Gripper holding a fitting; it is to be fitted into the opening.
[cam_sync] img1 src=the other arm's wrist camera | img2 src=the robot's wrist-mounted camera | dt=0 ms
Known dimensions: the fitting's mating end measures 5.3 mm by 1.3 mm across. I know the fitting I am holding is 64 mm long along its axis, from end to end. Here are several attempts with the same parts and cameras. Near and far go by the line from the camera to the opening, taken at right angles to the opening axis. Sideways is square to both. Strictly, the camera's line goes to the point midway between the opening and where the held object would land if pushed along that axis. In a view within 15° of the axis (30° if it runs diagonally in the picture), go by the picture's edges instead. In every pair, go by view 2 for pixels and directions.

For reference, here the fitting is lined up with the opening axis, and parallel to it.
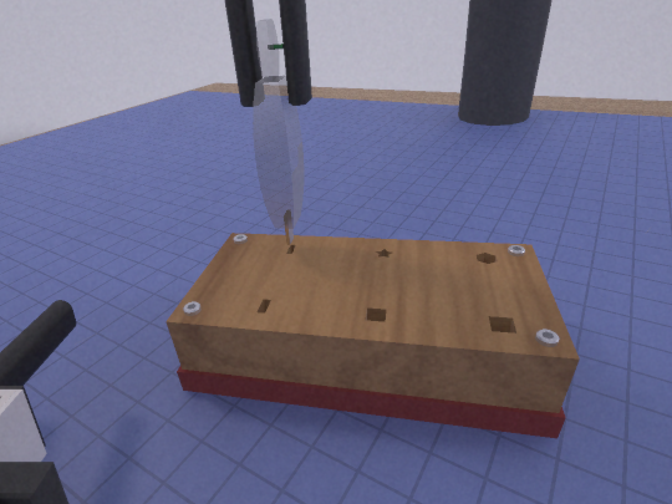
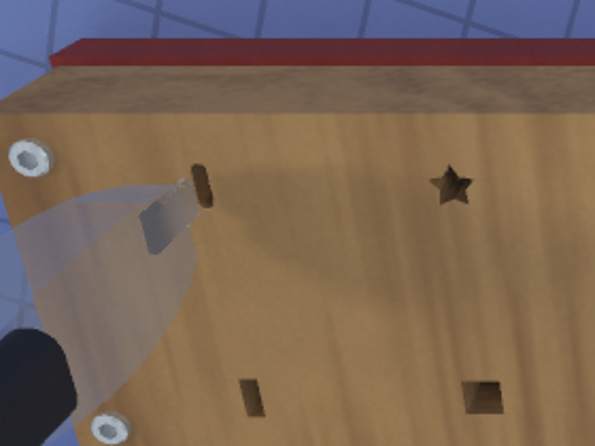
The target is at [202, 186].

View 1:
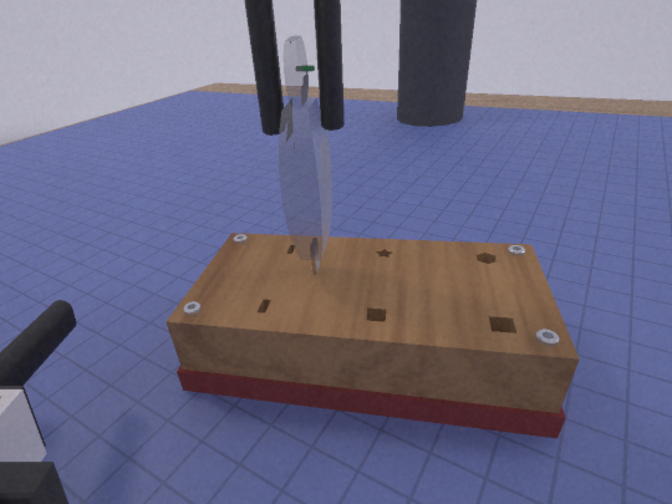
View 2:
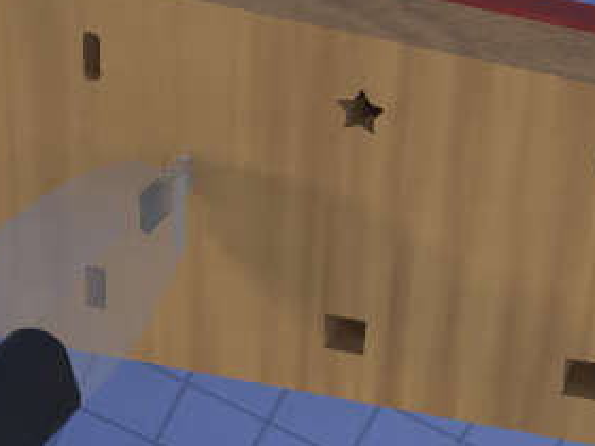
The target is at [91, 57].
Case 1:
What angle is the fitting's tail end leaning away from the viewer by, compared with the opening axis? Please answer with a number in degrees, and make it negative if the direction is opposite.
3.3
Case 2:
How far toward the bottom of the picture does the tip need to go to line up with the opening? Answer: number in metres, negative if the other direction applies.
-0.0165
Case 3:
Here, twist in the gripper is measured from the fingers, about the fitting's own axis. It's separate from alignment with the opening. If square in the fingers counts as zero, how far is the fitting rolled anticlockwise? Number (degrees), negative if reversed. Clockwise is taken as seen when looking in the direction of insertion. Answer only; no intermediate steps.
-14.2
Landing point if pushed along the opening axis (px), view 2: [188, 170]

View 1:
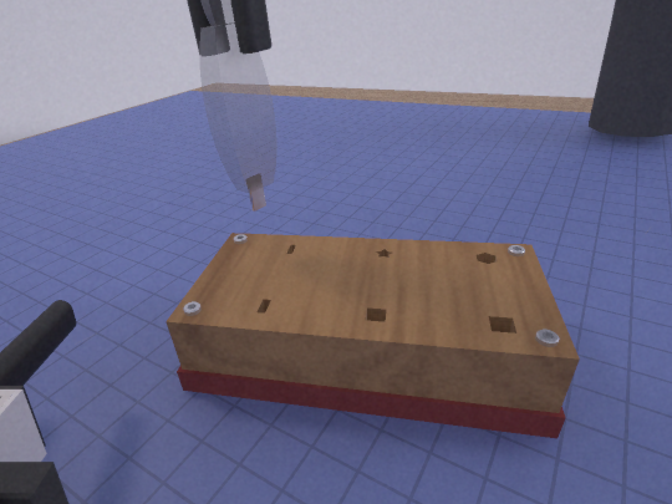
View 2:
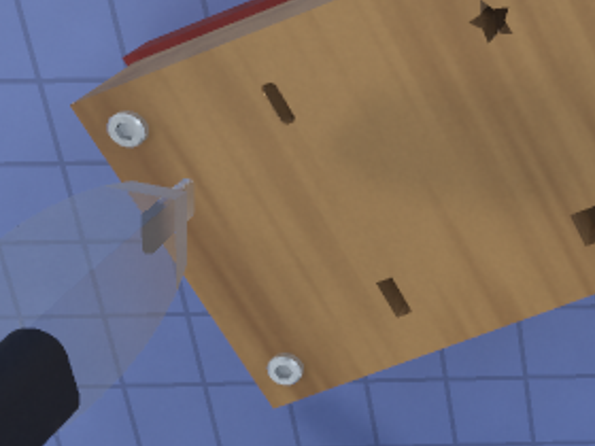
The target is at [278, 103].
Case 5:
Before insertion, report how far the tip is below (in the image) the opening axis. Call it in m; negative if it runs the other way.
0.0060
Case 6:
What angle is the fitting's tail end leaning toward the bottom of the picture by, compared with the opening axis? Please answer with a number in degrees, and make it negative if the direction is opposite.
0.8
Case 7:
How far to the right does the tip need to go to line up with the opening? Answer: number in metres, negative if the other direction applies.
0.0060
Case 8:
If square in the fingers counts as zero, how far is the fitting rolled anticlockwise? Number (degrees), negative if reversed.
-12.3
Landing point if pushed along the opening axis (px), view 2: [241, 147]

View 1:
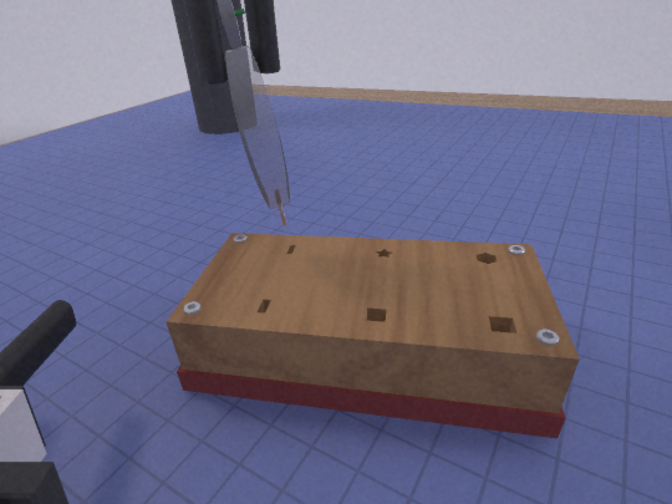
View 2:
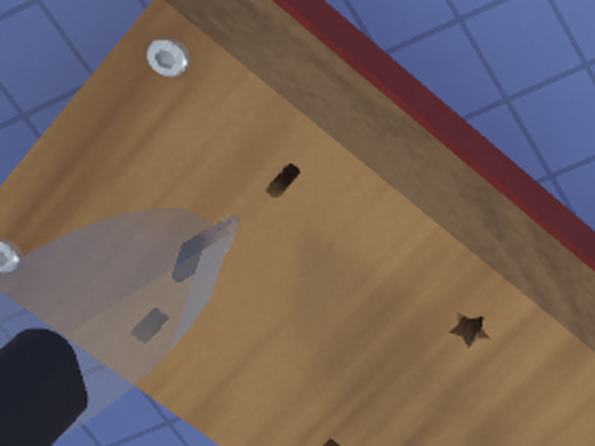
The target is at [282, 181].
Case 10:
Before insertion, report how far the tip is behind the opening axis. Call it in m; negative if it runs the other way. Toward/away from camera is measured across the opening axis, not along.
0.0029
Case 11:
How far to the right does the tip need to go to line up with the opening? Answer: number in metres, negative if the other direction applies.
0.0001
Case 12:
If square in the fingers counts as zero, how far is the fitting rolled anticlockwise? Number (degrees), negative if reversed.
-26.2
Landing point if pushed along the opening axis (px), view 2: [268, 194]

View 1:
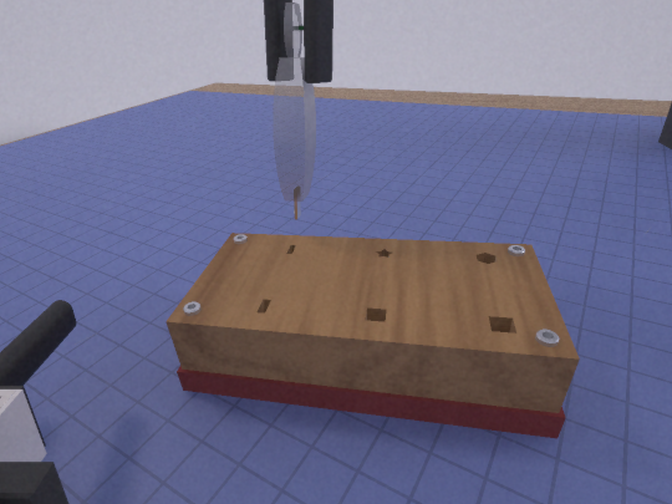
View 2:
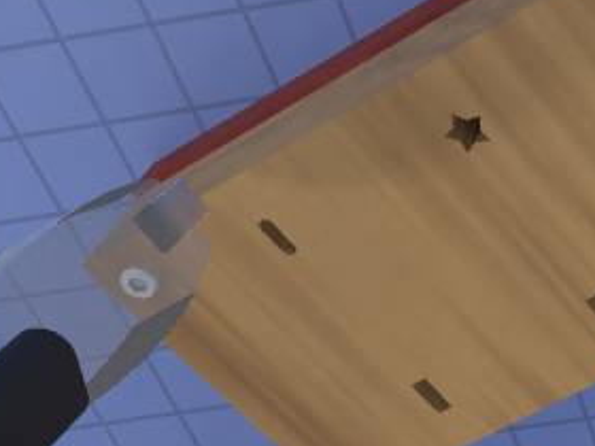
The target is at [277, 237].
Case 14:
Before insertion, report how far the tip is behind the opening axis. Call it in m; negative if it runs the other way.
-0.0040
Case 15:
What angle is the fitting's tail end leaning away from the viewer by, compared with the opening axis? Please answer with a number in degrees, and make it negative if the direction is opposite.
-4.6
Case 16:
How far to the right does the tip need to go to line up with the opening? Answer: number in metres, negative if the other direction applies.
0.0109
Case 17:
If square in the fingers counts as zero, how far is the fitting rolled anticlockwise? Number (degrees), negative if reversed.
28.8
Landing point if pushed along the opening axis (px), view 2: [212, 171]
